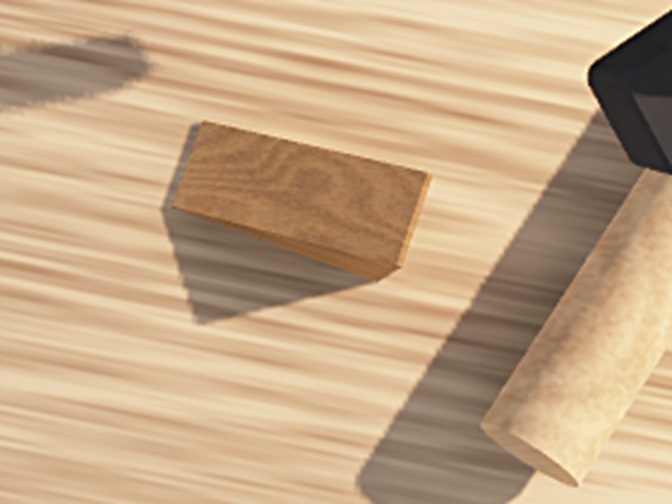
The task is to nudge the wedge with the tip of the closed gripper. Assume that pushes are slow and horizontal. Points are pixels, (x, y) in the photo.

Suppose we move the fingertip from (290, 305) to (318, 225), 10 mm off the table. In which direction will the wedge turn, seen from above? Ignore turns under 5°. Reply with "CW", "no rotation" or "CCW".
no rotation
